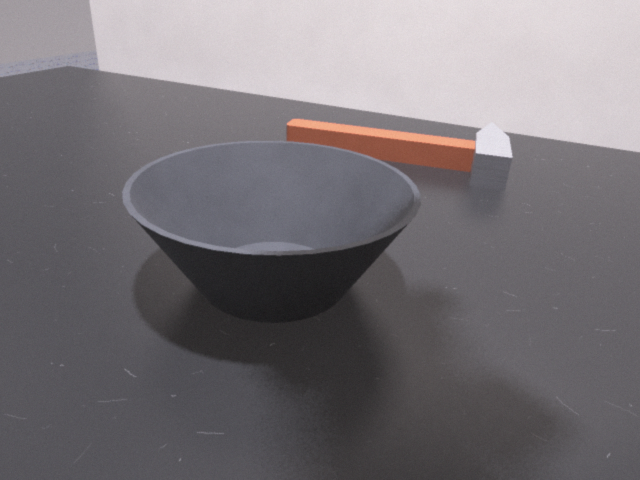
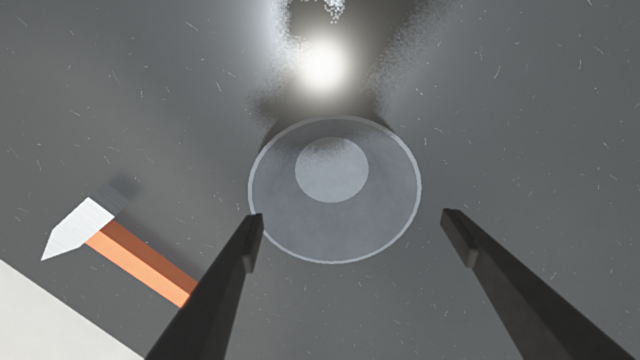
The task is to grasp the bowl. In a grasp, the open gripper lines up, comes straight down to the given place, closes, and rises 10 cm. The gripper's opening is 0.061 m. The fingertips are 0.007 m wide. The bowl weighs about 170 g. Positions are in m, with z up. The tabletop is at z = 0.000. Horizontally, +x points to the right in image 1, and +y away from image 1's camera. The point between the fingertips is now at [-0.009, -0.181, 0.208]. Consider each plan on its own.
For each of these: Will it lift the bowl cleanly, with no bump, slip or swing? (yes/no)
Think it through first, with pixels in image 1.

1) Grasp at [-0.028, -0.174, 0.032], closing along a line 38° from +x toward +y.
Open fingertips: [283, 310] and [382, 271]
Their height above the table: 0.032 m
Way in: a finger hits the bowl at [284, 255].
Answer: no

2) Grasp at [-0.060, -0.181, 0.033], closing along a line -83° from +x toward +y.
Open fingertips: [266, 259] and [270, 335]
Their height above the table: 0.033 m
Way in: clear.
The fingers overlap it by 0.028 m from their tips.
Width at the pads: 0.018 m
Once gripped, the pads press on it about 15° from head-on.
Weight: about 170 g
Center of mass: [274, 239], 0.070 m horizontally from the middle of where it's gripped
That's more twist than the pads can resist.
Answer: no
